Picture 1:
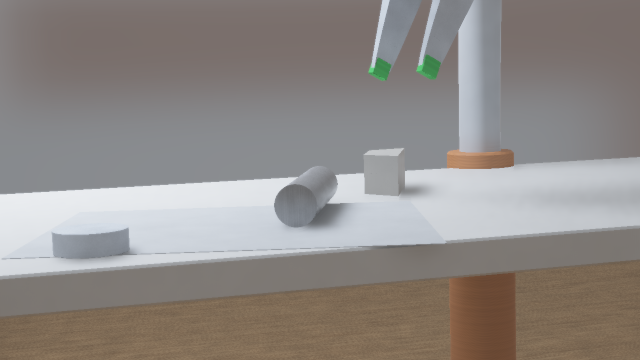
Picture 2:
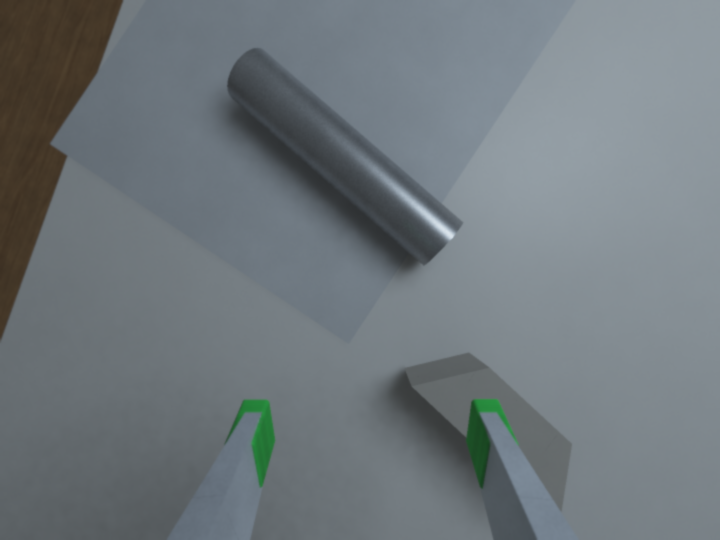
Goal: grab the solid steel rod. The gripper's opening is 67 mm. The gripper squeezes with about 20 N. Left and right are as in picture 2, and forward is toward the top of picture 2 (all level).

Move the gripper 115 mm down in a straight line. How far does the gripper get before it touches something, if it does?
About 79 mm
